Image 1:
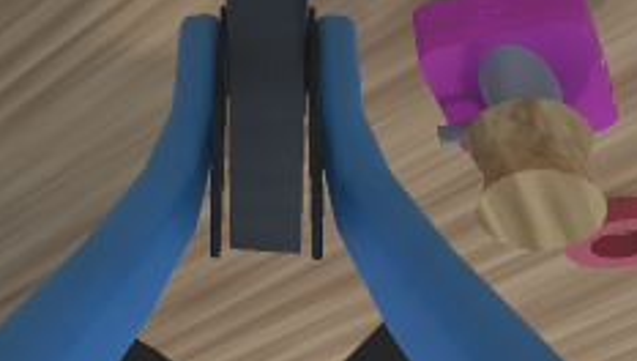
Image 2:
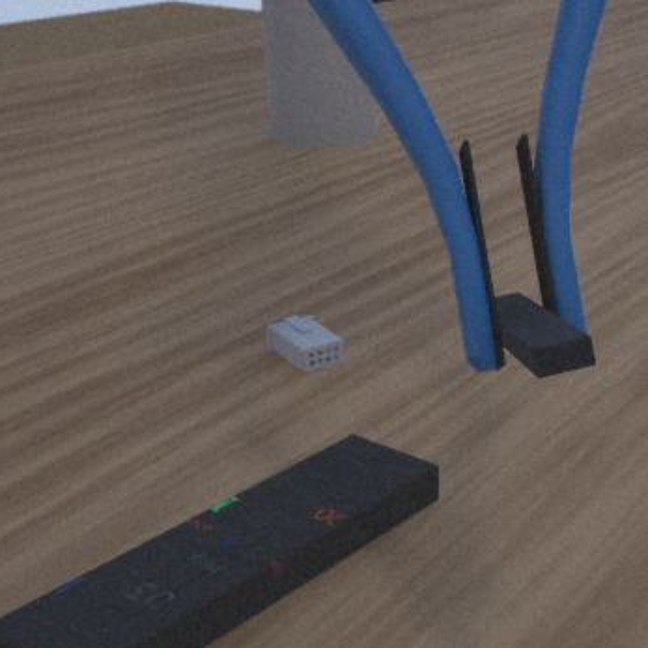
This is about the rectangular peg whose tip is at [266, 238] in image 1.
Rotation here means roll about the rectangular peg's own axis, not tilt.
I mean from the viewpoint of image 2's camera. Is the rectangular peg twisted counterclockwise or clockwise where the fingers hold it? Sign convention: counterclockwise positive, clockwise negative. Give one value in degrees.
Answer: 4
